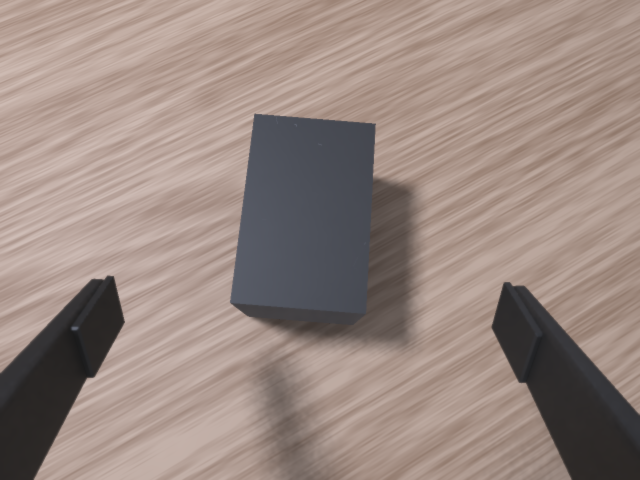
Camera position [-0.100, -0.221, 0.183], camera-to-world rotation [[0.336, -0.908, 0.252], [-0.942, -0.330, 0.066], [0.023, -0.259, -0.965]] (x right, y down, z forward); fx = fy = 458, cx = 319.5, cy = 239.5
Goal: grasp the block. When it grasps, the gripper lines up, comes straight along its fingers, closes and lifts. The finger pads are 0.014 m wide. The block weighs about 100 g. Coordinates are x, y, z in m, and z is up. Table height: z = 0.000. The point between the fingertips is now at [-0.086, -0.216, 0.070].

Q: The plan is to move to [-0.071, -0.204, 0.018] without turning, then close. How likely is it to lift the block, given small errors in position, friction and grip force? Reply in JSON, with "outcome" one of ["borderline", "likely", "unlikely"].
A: {"outcome": "likely"}

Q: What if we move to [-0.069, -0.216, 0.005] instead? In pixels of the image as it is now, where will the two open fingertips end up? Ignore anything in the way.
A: [205, 282] and [441, 286]

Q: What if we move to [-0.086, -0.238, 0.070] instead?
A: [203, 329] and [583, 335]

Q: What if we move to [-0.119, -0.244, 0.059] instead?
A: [180, 470] and [554, 473]

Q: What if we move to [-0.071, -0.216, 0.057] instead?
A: [161, 256] and [491, 262]

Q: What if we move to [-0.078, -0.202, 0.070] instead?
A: [83, 250] and [450, 256]
